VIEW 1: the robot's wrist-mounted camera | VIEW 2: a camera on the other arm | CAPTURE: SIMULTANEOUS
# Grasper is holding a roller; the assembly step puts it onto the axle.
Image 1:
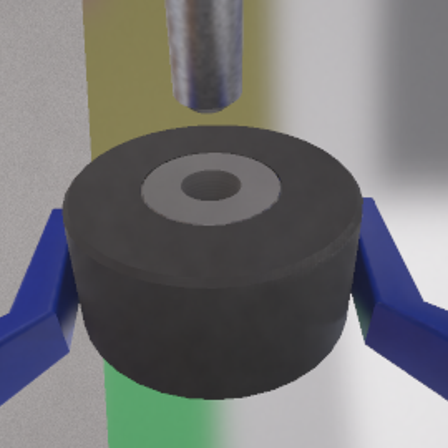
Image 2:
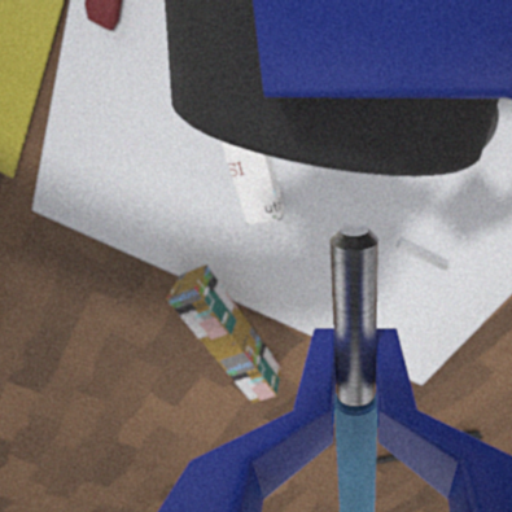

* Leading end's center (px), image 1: [211, 184]
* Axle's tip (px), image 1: [208, 102]
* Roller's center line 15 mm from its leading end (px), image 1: [213, 266]
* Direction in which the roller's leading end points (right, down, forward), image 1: [-0.04, -0.84, -0.54]
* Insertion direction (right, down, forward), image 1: [-0.05, -0.74, -0.67]
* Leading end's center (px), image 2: [332, 128]
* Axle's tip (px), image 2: [354, 229]
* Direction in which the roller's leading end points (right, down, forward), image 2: [-0.16, 0.82, 0.55]
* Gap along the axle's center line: 15.4 mm
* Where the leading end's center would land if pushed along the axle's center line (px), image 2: [336, 229]
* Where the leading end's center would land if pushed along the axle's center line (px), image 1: [207, 90]
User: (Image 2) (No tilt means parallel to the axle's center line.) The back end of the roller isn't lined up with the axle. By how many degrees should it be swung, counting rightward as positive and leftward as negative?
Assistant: -9.9°
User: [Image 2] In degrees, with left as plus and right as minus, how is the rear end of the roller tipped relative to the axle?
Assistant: -9.9°
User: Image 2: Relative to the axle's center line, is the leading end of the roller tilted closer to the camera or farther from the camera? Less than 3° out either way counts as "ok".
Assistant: ok
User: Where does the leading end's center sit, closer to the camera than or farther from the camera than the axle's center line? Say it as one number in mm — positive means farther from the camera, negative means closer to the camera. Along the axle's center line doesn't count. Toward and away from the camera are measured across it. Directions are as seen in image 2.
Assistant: 0.2
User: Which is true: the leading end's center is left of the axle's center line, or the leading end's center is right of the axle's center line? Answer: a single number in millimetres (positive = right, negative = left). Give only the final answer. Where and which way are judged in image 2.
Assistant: -2.9
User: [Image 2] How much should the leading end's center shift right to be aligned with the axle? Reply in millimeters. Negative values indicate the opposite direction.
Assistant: 2.9
